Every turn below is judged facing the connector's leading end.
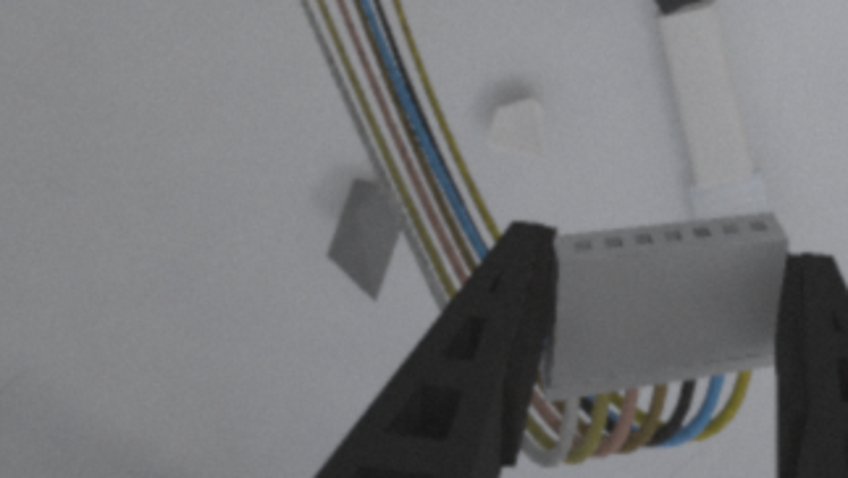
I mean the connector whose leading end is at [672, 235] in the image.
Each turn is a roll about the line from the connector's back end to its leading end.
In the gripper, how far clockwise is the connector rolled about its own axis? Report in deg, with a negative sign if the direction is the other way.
-18
